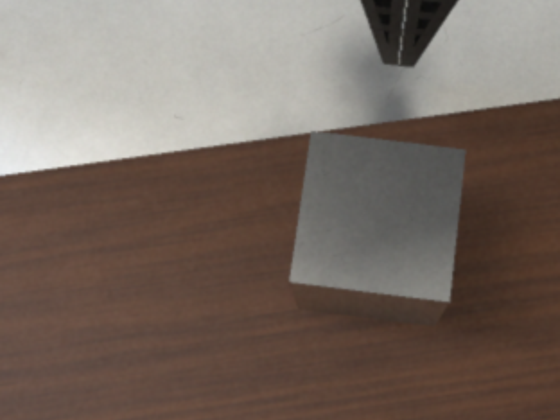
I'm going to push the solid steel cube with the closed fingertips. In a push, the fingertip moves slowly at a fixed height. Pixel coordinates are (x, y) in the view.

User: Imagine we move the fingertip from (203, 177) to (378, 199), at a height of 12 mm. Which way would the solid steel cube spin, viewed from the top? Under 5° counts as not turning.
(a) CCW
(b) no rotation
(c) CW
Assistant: c
